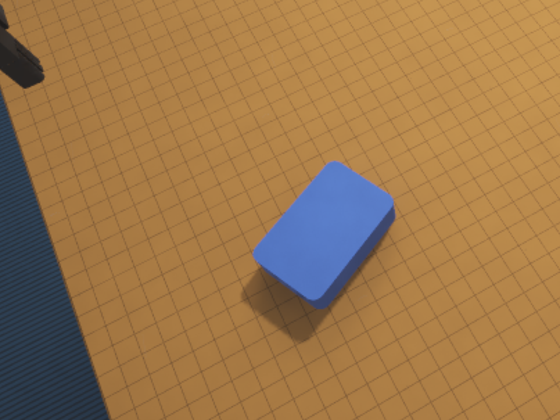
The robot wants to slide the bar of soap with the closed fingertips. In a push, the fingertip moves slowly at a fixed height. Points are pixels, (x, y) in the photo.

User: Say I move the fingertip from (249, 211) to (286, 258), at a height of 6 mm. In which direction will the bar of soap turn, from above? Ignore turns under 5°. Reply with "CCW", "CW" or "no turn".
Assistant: CCW

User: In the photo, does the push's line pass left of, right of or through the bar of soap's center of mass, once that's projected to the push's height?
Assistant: Left of it

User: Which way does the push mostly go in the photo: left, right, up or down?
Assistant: down
